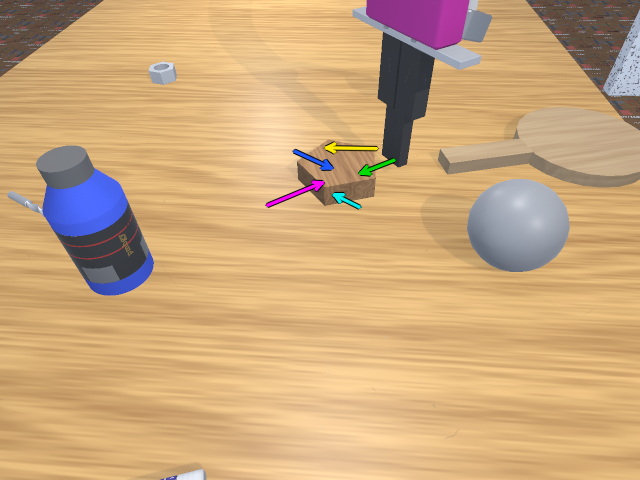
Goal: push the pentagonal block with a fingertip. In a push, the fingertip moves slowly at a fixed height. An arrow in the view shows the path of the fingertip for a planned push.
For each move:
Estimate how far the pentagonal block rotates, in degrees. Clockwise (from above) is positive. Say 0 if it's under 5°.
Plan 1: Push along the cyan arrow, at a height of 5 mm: 22
